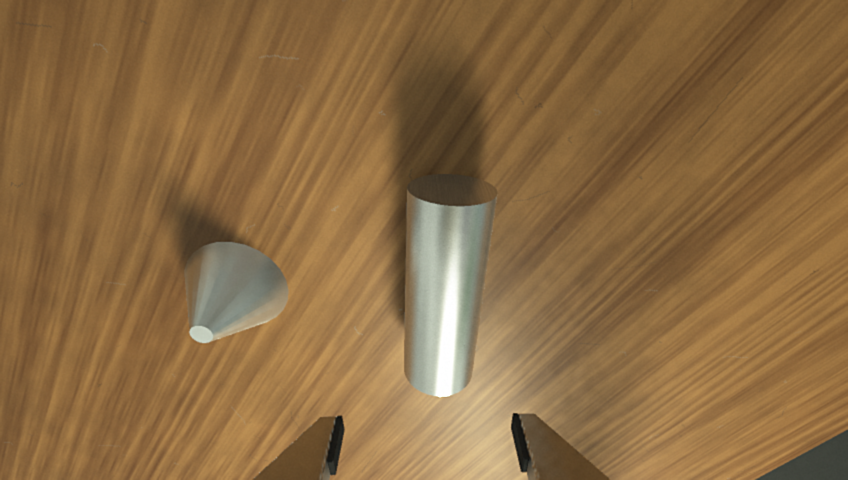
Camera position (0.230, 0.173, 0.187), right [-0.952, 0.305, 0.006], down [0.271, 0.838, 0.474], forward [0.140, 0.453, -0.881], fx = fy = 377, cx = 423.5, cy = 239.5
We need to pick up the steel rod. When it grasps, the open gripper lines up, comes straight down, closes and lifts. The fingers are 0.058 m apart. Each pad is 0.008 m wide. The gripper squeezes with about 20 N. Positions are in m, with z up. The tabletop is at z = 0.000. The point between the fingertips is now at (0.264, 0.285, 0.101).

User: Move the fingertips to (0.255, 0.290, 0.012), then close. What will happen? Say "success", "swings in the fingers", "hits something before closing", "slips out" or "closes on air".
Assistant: success
